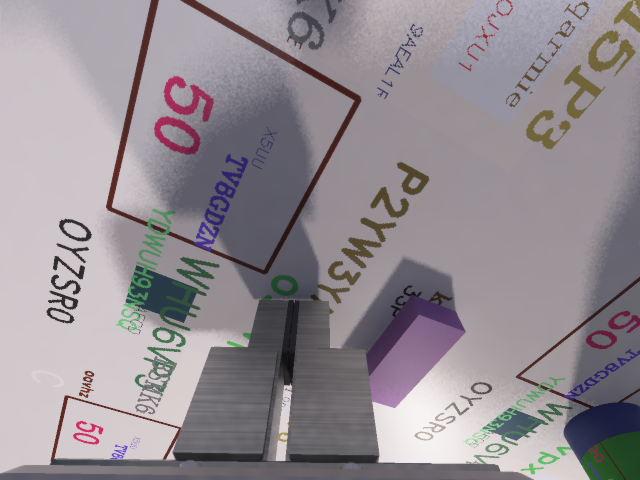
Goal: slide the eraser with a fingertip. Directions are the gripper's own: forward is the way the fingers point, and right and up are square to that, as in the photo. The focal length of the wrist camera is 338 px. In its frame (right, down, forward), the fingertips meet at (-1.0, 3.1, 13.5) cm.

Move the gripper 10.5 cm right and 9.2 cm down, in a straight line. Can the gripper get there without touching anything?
No

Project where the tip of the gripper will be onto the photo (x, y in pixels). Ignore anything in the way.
(495, 446)
